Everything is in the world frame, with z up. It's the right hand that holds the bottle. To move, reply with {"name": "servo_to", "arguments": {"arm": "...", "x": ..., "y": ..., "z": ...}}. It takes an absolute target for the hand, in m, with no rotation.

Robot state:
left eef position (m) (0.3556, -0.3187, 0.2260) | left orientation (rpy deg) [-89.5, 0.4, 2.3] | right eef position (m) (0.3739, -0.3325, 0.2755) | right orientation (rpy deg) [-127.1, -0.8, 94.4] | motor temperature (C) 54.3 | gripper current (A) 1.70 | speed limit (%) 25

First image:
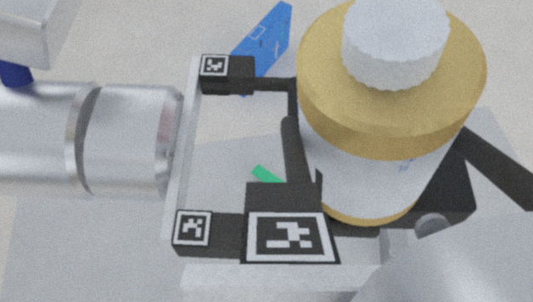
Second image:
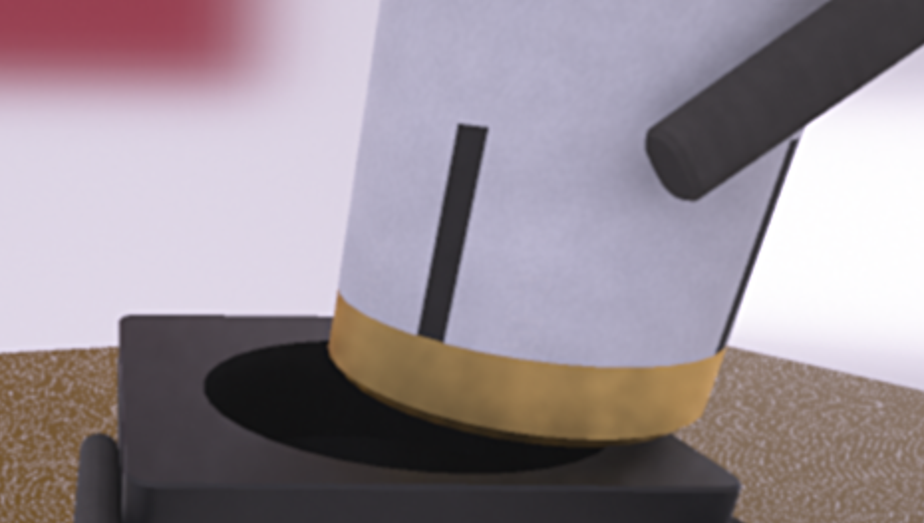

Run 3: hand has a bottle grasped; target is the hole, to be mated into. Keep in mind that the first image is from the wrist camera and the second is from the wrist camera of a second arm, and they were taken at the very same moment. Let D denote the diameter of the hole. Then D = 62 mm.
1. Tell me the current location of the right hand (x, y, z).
(0.3739, -0.3325, 0.2755)
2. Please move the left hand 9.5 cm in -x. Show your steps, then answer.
Now at (0.3556, -0.3187, 0.2260)
Move by (-0.0950, 0.0000, 0.0000)
x: 0.3556 - 0.0950 = 0.2606
y: -0.3187 + 0.0000 = -0.3187
z: 0.2260 + 0.0000 = 0.2260
Final answer: {"name": "servo_to", "arguments": {"arm": "left", "x": 0.2606, "y": -0.3187, "z": 0.2260}}
